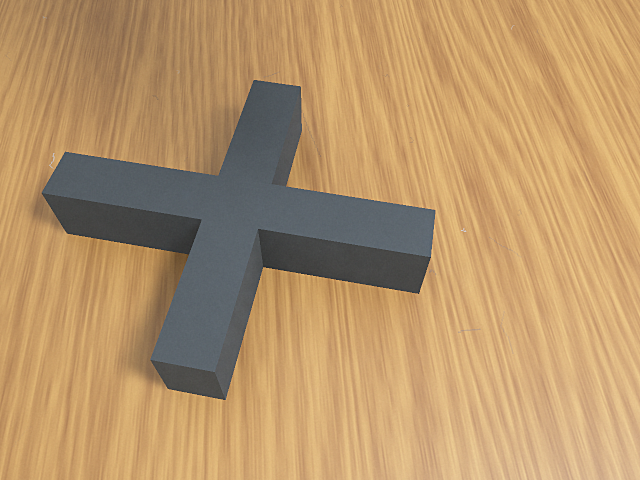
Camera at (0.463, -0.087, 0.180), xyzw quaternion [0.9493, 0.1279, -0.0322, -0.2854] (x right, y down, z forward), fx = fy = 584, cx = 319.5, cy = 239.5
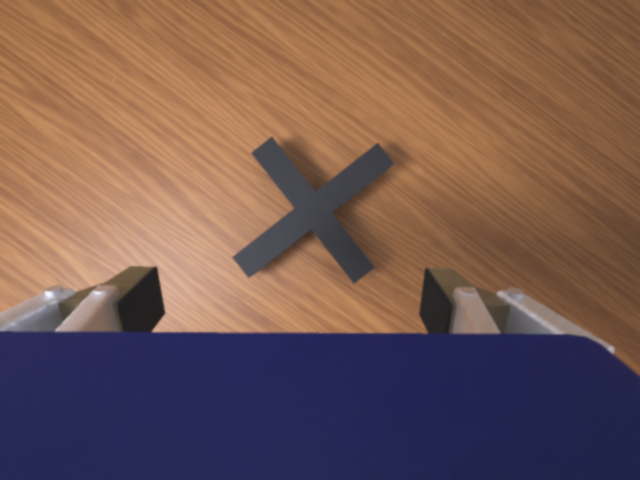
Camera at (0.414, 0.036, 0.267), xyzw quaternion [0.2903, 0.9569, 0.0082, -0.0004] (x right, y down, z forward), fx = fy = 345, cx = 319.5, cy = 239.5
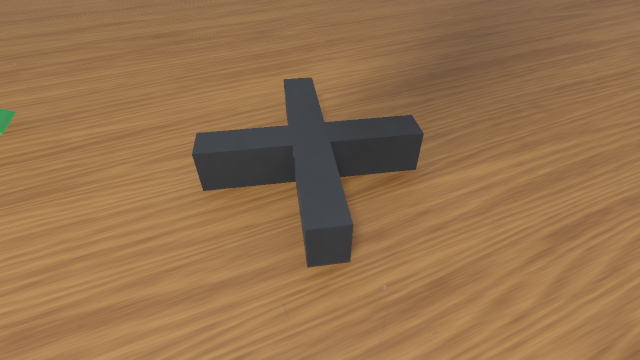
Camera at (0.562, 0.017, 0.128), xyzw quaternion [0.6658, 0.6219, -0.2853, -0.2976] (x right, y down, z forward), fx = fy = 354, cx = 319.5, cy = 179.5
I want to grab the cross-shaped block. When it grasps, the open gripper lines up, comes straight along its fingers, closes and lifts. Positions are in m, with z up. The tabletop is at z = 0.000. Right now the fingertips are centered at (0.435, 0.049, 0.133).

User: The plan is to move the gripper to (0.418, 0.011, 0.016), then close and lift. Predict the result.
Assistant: It's held firmly, and lifts cleanly.

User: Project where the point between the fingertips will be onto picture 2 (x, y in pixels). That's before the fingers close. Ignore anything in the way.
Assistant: (294, 208)

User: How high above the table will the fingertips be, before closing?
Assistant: 0.016 m

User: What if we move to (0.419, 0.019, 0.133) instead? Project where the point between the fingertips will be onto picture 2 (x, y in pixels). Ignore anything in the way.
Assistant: (282, 204)

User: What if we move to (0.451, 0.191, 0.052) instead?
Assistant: (406, 470)

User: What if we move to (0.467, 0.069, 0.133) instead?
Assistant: (253, 379)

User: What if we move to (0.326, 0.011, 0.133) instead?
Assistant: (471, 52)

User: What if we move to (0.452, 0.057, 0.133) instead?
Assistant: (267, 334)

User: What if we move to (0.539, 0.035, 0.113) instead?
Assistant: (85, 387)

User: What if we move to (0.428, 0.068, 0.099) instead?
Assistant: (331, 305)

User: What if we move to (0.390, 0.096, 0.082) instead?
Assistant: (416, 302)
